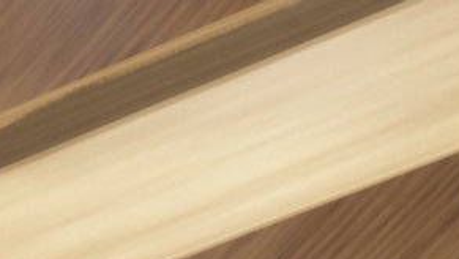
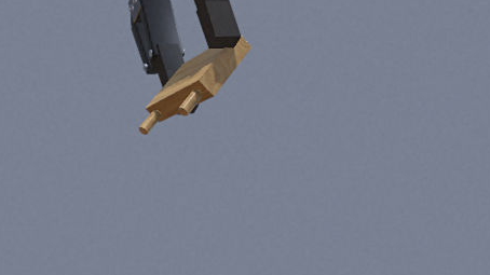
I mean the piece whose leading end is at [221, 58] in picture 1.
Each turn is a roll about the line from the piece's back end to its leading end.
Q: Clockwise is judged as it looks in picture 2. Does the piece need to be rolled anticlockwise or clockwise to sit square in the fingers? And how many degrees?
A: 19° anticlockwise

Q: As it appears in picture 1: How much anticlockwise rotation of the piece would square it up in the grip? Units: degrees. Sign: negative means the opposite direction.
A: -19
